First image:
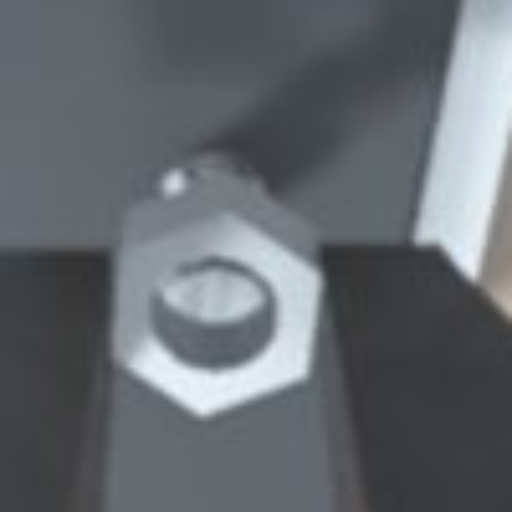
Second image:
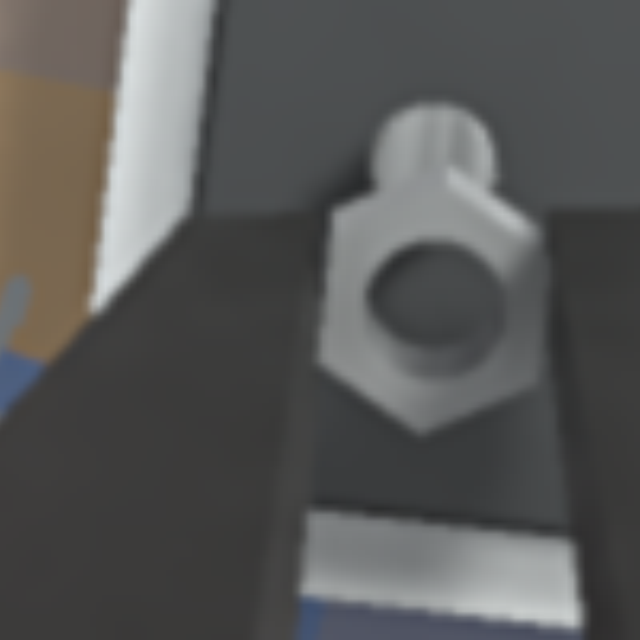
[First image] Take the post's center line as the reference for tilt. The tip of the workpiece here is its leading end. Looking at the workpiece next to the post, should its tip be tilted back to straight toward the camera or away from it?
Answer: Its tip should be tilted back toward the camera.
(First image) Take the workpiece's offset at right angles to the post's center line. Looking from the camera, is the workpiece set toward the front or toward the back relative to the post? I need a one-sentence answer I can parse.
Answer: It is set toward the front.
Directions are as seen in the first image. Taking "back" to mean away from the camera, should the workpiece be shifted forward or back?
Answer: back
